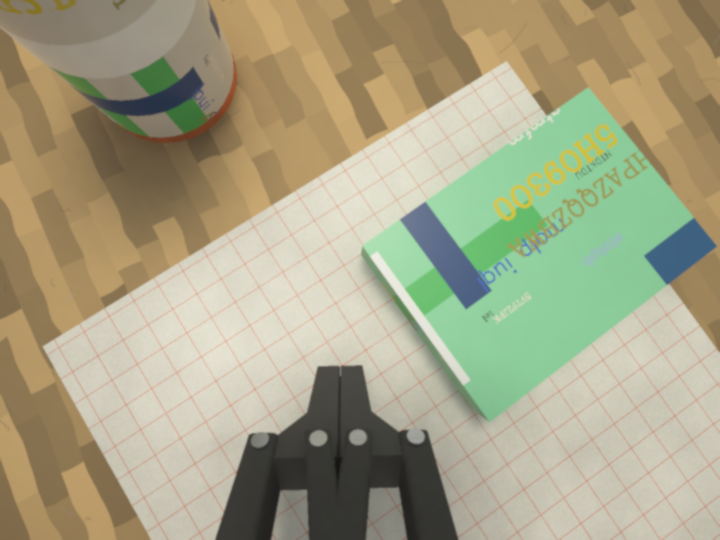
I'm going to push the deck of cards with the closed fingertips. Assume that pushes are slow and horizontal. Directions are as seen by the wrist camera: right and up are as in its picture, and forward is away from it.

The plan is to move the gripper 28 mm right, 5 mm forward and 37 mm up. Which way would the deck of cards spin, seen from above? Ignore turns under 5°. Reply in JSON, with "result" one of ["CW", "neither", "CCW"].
{"result": "CW"}

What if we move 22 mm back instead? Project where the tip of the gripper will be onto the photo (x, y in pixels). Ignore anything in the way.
[336, 403]
